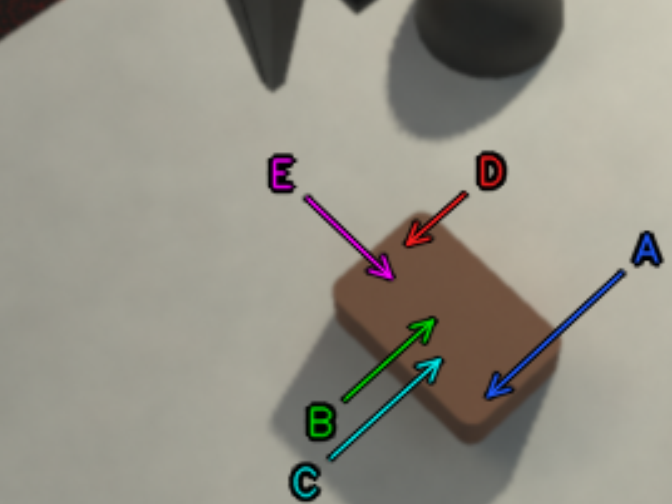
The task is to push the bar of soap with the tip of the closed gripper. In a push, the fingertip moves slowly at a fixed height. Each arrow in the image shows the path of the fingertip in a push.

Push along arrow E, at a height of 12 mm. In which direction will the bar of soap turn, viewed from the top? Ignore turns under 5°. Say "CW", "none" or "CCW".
none
